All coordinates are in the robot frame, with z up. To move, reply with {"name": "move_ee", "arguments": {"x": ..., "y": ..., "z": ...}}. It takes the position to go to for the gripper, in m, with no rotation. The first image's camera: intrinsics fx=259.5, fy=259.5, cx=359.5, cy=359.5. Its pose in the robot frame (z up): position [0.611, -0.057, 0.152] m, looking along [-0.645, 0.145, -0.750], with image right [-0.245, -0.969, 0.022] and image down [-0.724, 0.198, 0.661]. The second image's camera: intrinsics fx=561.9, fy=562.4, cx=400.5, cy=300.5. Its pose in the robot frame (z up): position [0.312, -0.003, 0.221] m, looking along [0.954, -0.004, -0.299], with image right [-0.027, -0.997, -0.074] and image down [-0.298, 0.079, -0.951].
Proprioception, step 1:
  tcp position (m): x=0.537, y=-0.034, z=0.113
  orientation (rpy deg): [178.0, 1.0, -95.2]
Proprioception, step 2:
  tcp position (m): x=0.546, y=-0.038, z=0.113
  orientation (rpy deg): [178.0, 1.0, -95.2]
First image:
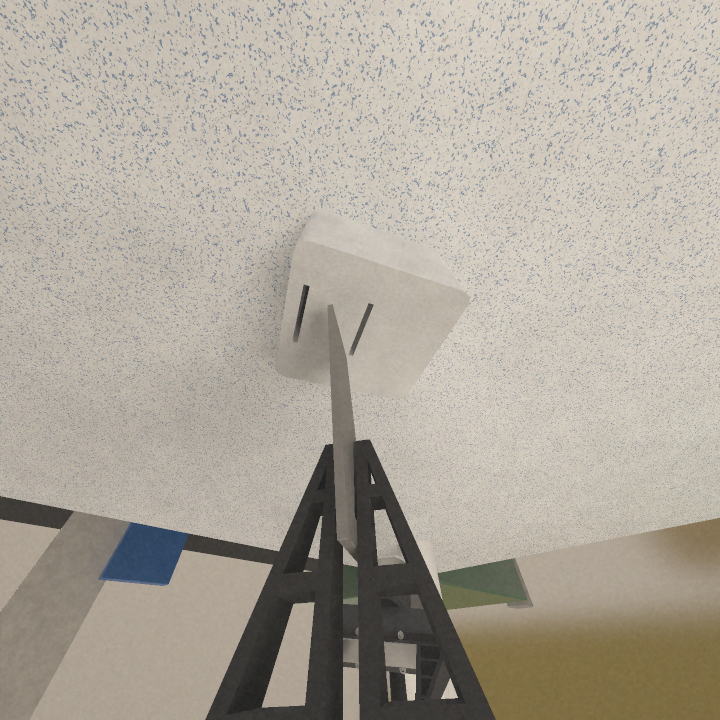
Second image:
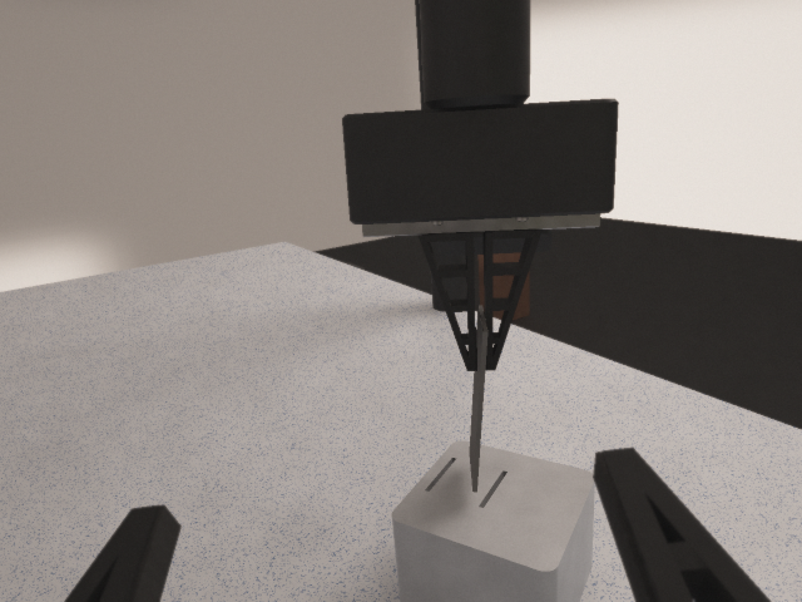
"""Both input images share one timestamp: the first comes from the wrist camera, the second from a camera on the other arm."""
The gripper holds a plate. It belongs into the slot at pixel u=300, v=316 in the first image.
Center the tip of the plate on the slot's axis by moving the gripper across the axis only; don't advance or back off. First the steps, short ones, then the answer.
Now at x=0.546, y=-0.038, z=0.113
Move by x=0.009, y=0.015, z=0.000
x: 0.546 + 0.009 = 0.555
y: -0.038 + 0.015 = -0.023
z: 0.113 + 0.000 = 0.113
=> {"name": "move_ee", "arguments": {"x": 0.555, "y": -0.023, "z": 0.113}}
